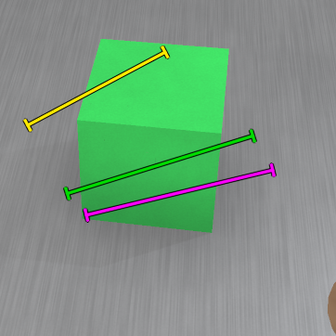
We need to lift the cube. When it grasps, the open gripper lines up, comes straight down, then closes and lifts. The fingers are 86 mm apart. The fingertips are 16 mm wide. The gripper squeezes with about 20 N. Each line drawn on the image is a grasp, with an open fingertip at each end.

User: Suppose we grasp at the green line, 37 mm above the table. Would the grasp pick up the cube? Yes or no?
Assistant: No
